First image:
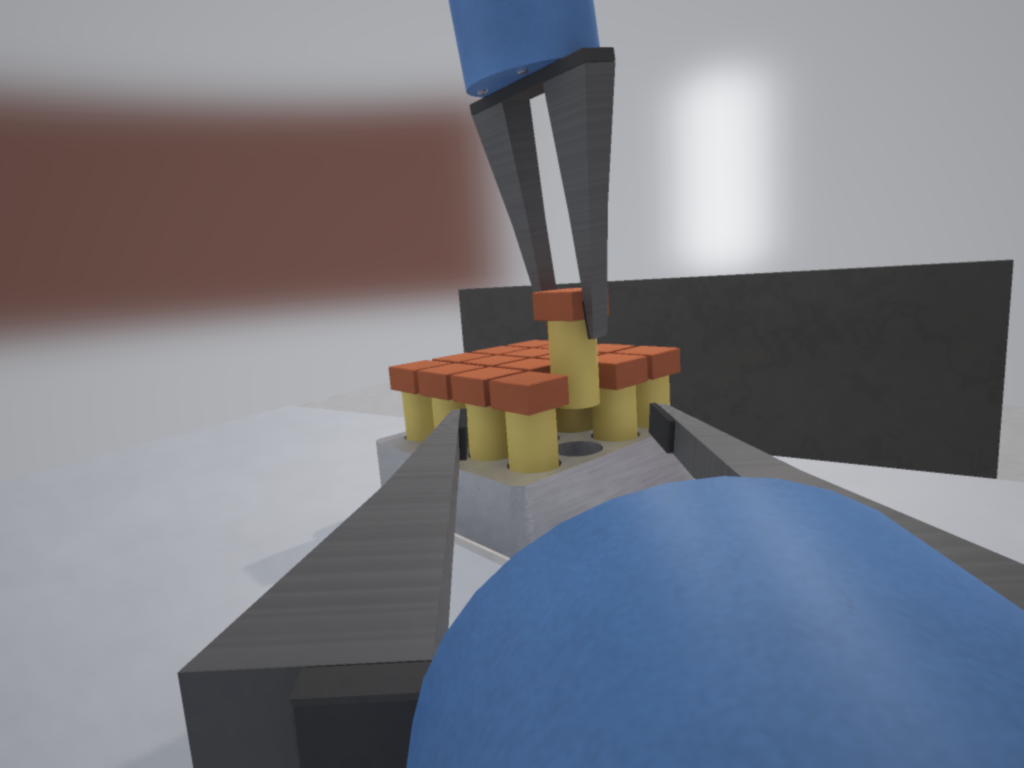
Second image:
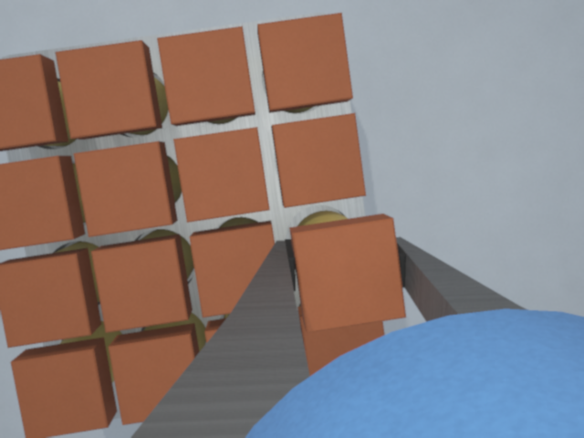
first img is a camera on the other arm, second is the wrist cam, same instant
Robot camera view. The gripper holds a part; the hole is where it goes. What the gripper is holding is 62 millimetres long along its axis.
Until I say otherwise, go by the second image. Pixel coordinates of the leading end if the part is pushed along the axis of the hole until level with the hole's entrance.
(319, 236)
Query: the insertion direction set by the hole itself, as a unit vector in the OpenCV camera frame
[-0.05, -0.09, 0.99]
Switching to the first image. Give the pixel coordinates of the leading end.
(576, 403)
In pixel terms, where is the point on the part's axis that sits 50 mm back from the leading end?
(571, 312)
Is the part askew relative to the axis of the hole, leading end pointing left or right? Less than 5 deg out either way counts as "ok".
ok
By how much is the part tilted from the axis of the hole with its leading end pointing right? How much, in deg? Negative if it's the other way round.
0
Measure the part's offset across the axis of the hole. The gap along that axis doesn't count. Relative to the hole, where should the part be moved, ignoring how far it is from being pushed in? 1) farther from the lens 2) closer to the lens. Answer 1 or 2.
2
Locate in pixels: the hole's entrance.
(577, 448)
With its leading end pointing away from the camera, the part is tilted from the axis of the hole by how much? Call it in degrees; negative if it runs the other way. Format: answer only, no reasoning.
0
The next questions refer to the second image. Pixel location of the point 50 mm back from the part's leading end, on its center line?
(344, 268)
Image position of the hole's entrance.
(319, 239)
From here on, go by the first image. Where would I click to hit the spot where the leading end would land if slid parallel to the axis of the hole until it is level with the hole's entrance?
(578, 447)
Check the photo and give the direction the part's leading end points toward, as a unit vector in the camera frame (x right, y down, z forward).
[0.07, 0.98, 0.19]
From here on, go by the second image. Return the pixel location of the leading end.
(325, 244)
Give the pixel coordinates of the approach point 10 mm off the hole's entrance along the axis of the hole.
(322, 242)
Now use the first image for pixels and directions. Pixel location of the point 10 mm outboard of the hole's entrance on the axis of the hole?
(576, 431)
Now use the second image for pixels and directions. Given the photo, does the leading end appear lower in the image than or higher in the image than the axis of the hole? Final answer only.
Higher
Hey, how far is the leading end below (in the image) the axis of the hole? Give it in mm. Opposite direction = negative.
-1
